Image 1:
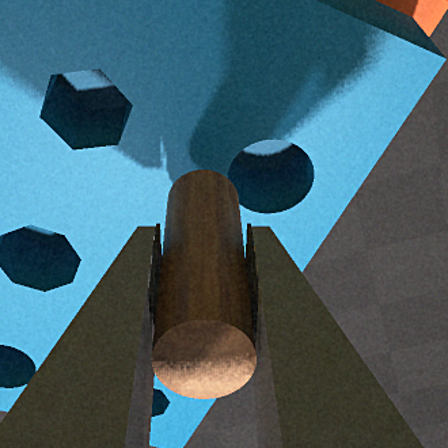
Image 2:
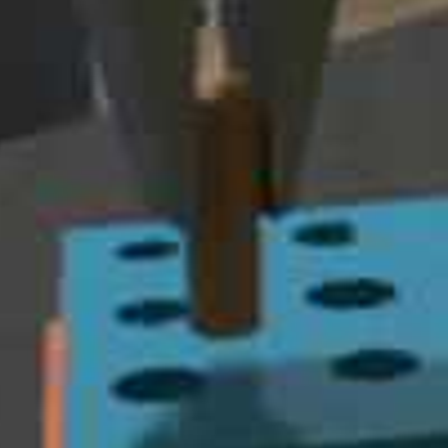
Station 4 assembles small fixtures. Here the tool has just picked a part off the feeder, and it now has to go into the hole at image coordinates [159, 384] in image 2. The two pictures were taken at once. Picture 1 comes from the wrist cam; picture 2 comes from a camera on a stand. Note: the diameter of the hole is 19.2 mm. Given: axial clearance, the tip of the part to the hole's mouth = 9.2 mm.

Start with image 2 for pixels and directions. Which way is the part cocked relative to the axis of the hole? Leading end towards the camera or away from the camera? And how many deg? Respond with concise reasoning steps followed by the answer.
If it were straight, the part would be seen about 70° from end-on
It's seen about 64° from end-on
Its rear end leans 70 - 64 = 6° towards the camera, so its leading end points away from the camera
=> 6° away

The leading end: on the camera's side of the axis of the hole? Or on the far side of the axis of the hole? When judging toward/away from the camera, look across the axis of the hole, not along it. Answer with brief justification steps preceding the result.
Image 2: leading end at (224, 323), hole at (159, 384)
Image 1: leading end at (203, 202), hole at (270, 178)
Let g be the gap along the axis, d the offset away from image 2's camera, and s the offset to the right in image 2
s ≈ 13.7 mm
In image 2 it looks 10.7 mm out along the axis: 0.93 g + 0.36 d - 0.01 s = 10.7
In image 1 it looks -14.6 mm across the axis (right is positive): -0.57 d - 0.82 s = -14.6
Solving: g = 9.4 mm, d = 5.9 mm
=> Far side

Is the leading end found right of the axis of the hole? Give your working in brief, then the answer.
Leading end at (224, 323), hole at (159, 384)
Gap along the axis ≈ 9.2 mm
Pushed straight in, it lands at (228, 367)
Its miss has a component of 70.2 px right
Scale that way ≈ 5.14 px/mm
Offset = 70.2 / 5.14 = 13.7 mm
=> Yes

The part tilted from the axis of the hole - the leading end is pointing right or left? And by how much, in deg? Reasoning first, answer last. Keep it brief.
Leading end at (224, 323)
30 mm back along its center line: (220, 180)
If it were straight, that would be at (212, 174)
The difference has a component of 7.5 px right
At about 5.3 px/mm, that's 7.5 / 5.3 = 1.4 mm
Its rear end leans asin(1.4 / 30) = 3° that way, so its leading end points left
=> 3° left

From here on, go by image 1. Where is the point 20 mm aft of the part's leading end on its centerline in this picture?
(203, 253)

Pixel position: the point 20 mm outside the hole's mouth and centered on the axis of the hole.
(279, 232)

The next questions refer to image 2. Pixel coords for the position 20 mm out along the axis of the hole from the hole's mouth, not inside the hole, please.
(149, 287)

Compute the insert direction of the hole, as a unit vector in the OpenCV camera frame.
[0.05, 0.92, 0.39]

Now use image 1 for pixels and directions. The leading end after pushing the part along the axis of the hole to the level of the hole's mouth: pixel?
(203, 178)

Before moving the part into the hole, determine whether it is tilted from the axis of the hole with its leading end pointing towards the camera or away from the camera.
Away

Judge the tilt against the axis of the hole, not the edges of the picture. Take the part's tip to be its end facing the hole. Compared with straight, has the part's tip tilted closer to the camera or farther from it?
Farther from the camera.

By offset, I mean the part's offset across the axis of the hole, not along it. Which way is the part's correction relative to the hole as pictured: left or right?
Right

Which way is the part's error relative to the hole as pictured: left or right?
Left
